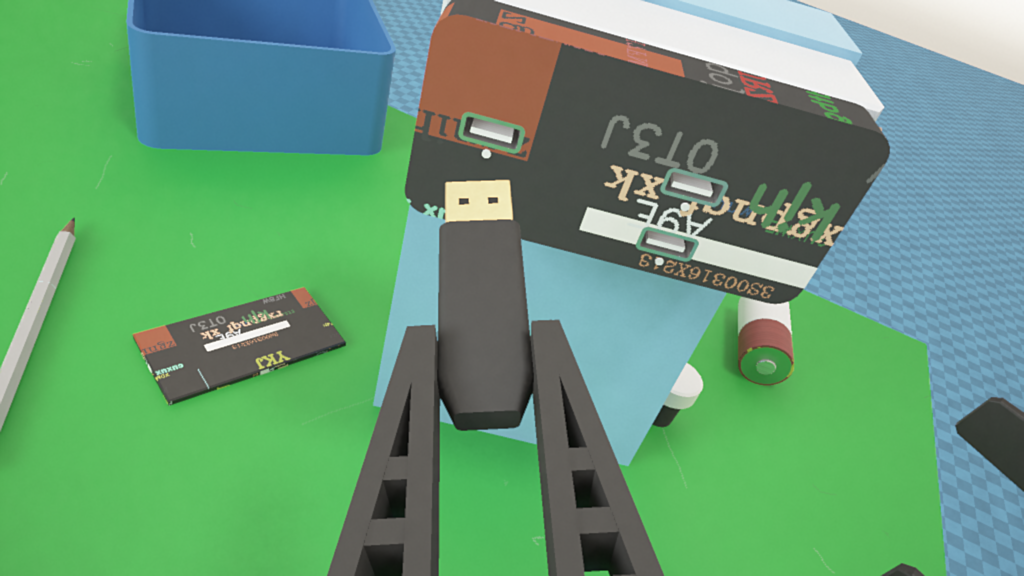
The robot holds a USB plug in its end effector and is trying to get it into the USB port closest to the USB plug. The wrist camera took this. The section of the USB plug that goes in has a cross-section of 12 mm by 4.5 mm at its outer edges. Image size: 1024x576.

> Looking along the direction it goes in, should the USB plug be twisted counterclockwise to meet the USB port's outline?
No.
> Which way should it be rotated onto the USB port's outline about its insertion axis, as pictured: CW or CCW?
CW
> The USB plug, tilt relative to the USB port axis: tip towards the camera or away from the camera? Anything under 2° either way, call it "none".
towards
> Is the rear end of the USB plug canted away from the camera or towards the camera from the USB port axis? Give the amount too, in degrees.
away, 8°
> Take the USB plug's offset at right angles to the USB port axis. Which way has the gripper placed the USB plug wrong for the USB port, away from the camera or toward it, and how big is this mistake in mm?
Toward the camera, 4.3 mm.
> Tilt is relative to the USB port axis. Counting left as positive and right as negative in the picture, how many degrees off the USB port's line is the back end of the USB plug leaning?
-11°
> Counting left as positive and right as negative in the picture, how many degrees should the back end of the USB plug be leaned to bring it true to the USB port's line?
11°
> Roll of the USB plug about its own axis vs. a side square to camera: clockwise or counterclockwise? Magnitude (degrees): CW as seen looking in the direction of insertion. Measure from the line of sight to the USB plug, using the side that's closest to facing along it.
0°
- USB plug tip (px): [478, 189]
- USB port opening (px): [491, 133]
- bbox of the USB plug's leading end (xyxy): [445, 179, 509, 199]
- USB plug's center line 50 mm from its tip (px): [487, 419]
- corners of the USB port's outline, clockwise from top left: [466, 115], [521, 130], [515, 150], [462, 135]
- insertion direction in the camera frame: [0.10, -0.62, 0.78]
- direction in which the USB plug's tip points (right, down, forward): [-0.06, -0.75, 0.66]
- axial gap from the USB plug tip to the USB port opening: 32.0 mm
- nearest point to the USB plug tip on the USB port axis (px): [471, 207]
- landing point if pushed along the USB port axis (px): [497, 116]
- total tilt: 13°
